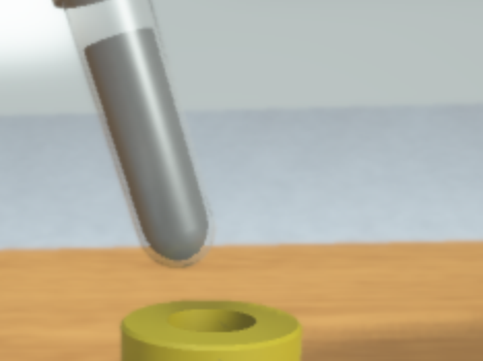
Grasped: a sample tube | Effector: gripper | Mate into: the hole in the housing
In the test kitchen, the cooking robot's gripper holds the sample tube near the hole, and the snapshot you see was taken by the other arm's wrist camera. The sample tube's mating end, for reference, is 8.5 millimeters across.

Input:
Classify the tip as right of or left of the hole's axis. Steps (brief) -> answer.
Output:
Tip at [187, 265], hole at [211, 320]
Gap along the axis ≈ 4.7 mm
Pushed straight in, it lands at [187, 307]
Its miss has a component of 24.1 px left
Scale that way ≈ 9.23 px/mm
Offset = 24.1 / 9.23 = 2.6 mm
Answer: left
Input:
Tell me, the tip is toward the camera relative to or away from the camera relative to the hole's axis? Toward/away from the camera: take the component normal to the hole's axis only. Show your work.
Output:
Tip at [187, 265], hole at [211, 320]
Gap along the axis ≈ 4.7 mm
Pushed straight in, it lands at [187, 307]
Its miss has a component of 12.1 px away from the camera
Scale that way ≈ 2.34 px/mm
Offset = 12.1 / 2.34 = 5.2 mm
Answer: away
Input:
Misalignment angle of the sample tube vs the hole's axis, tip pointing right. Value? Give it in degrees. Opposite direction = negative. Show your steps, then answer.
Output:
Tip at [187, 265]
20 mm back along its center line: [129, 76]
If it were straight, that would be at [188, 67]
The difference has a component of 59.4 px left
At about 9.96 px/mm, that's 59.4 / 9.96 = 6.0 mm
Its back end leans asin(6.0 / 20) = 17° that way, so its tip points right
Answer: 17
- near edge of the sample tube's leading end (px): [187, 268]
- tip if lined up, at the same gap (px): [212, 275]
